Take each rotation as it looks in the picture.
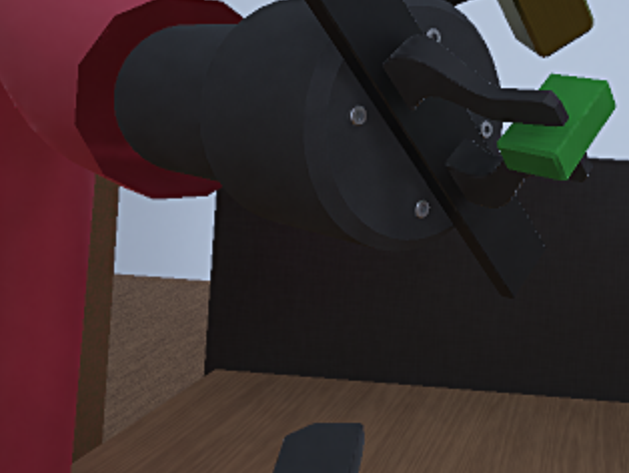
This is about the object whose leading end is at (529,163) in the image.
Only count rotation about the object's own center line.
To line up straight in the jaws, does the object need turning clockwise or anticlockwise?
anticlockwise
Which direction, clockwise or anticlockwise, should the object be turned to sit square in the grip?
anticlockwise
